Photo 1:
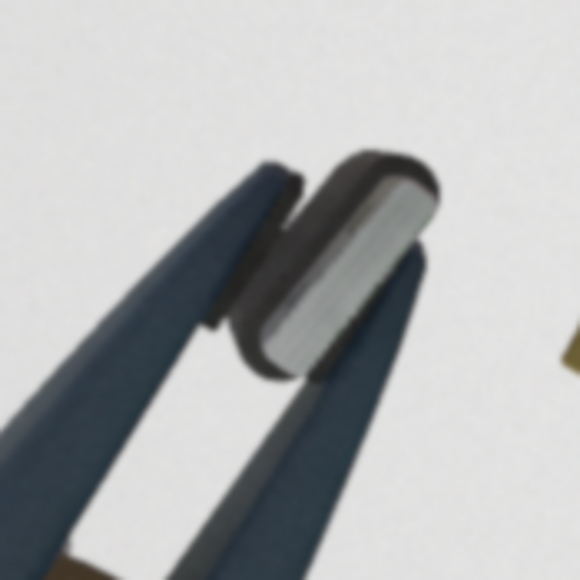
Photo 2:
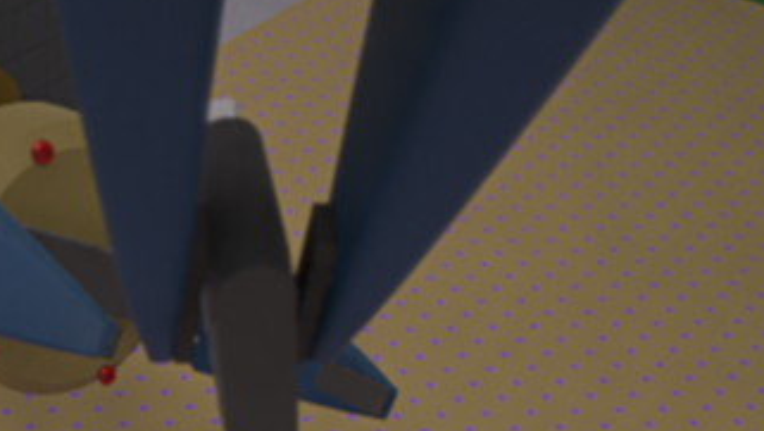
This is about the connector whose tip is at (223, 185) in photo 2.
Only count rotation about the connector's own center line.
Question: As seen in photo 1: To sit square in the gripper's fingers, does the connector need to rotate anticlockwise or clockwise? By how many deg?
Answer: anticlockwise, 9.0 degrees

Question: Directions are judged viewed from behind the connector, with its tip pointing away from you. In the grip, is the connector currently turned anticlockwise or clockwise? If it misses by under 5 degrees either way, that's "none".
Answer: anticlockwise

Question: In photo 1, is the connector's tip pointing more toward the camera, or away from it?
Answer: toward

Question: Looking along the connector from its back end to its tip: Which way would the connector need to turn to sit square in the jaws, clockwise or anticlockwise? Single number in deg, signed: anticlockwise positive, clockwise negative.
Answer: -9.0
